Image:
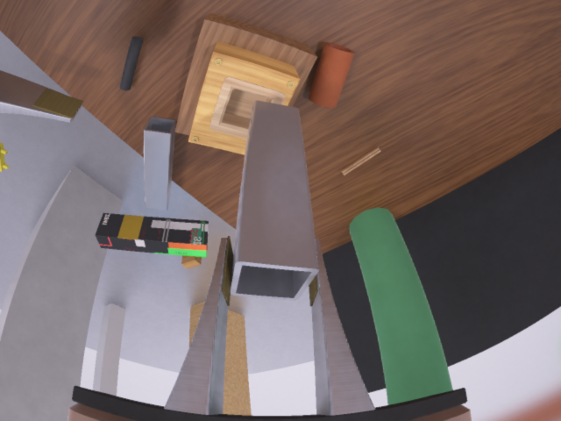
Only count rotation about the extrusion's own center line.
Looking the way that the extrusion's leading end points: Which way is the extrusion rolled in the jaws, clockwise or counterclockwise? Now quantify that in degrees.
Clockwise, 11°
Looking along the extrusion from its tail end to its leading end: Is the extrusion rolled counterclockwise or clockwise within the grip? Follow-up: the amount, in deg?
Clockwise, 11°
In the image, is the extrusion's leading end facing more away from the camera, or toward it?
Away
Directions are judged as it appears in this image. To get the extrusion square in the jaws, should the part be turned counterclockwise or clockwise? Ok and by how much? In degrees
Counterclockwise, 11°
